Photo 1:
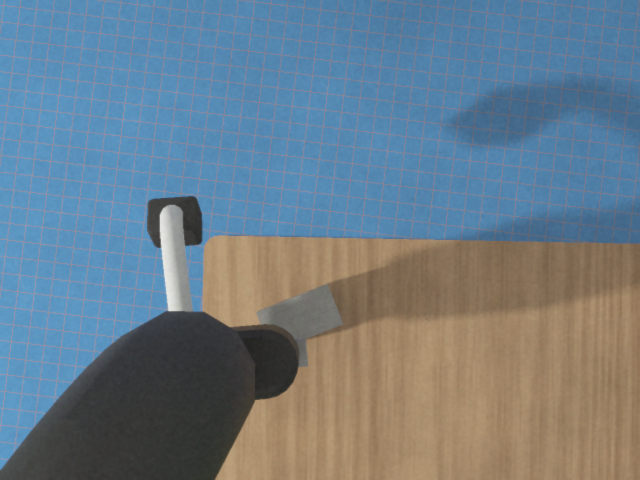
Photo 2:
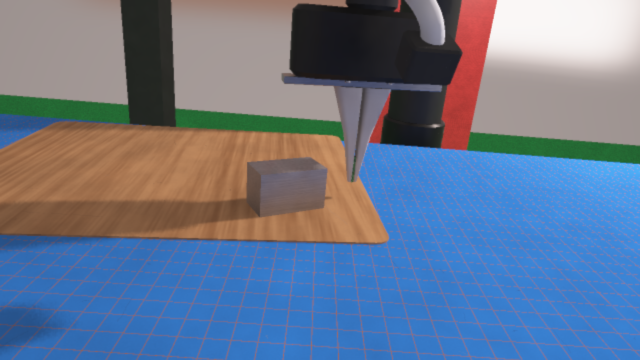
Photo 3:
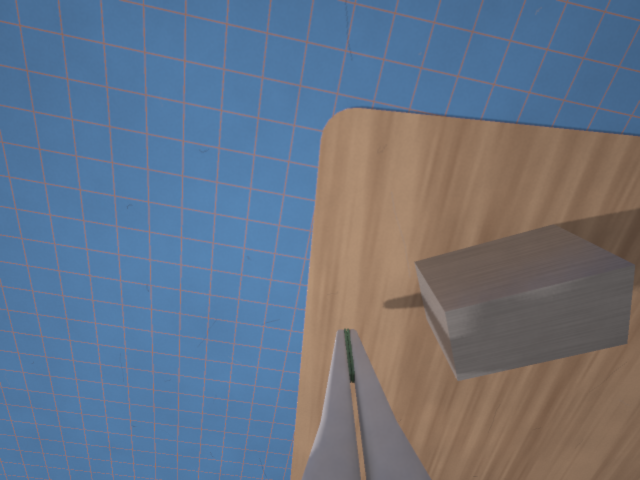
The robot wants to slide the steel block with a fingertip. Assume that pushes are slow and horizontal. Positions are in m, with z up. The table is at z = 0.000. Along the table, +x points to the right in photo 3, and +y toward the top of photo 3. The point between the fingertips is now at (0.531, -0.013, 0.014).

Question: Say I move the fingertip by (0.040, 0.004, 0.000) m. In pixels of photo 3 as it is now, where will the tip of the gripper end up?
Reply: (446, 325)

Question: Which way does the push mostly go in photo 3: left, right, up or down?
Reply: right

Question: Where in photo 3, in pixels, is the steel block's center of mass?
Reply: (508, 298)

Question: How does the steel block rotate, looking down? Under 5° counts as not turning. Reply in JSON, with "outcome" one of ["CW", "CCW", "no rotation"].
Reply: {"outcome": "CCW"}
